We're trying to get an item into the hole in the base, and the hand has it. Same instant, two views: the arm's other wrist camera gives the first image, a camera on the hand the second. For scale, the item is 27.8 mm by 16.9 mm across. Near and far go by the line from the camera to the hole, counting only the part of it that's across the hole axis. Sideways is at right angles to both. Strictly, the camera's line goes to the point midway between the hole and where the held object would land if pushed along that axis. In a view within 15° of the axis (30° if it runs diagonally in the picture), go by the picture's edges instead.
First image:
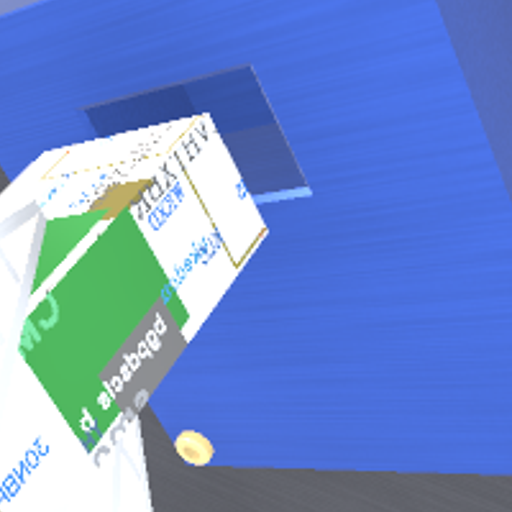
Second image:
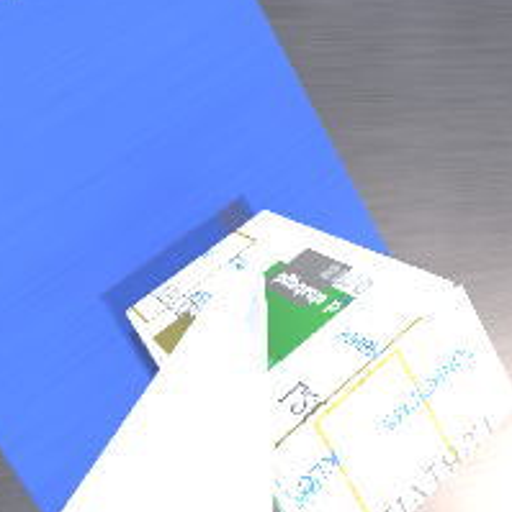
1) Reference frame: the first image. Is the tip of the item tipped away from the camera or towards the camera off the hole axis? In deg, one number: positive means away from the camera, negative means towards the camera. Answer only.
0
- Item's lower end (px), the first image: (152, 190)
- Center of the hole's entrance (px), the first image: (188, 150)
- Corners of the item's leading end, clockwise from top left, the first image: (43, 152), (208, 113), (268, 231), (105, 254)
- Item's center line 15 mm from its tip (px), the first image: (90, 261)
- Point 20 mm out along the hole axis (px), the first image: (111, 238)
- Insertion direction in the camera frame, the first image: [0.46, -0.62, 0.64]
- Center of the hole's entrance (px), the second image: (199, 286)
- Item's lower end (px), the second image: (221, 300)
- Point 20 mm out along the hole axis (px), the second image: (246, 318)
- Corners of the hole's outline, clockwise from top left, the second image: (105, 295), (241, 198), (285, 278), (156, 379)
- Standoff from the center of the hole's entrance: 9.6 mm
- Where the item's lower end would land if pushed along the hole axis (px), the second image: (200, 286)
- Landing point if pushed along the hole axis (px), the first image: (187, 150)

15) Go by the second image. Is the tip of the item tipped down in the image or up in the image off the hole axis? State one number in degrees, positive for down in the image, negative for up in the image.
0
